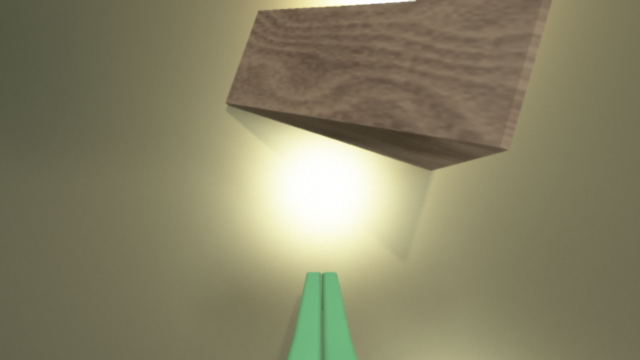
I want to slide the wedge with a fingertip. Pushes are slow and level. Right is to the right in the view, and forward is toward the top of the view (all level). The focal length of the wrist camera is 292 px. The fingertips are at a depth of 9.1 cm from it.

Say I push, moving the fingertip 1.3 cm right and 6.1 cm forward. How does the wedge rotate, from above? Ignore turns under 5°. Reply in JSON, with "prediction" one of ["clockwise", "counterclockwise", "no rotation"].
{"prediction": "clockwise"}

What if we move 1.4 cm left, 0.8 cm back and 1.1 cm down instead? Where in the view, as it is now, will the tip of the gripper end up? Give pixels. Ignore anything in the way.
(282, 293)
